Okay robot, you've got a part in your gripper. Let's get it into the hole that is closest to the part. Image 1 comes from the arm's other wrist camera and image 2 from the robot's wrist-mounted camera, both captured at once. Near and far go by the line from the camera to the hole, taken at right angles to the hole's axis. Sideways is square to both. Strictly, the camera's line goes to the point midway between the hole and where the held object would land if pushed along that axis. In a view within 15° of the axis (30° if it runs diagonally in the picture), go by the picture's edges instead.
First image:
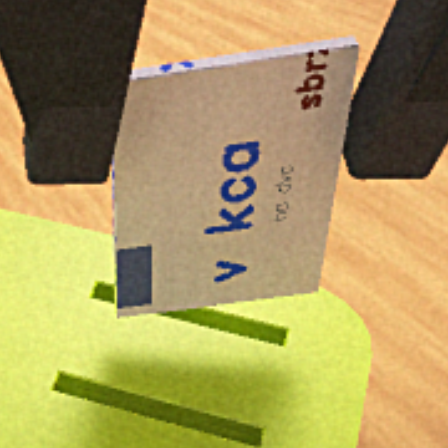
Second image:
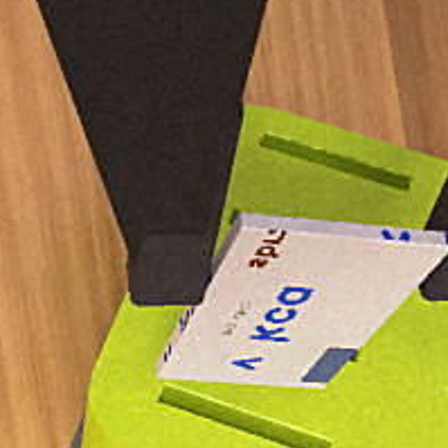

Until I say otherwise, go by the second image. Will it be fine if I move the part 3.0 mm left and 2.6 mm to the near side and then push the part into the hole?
Not yet. That move goes the wrong way. Tilt the part's rear end 9 degrees left, pivoting on its leading end. Turn it 23 degrees clockwise, as seen from its rear end. Shift the part 3.0 mm right and 2.6 mm to the near side. Then guide it straight in.
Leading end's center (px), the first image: [214, 300]
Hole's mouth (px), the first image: [188, 312]
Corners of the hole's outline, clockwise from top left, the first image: [97, 281], [288, 329], [284, 345], [91, 296]
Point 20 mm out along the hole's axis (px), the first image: [220, 186]
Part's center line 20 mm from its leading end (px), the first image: [225, 161]
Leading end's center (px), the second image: [239, 377]
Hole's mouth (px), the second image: [244, 420]
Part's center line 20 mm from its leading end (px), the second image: [300, 294]
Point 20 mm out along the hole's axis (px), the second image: [281, 339]
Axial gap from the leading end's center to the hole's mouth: 5.5 mm
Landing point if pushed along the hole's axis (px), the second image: [231, 398]
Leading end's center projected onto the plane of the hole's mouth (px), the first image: [205, 332]
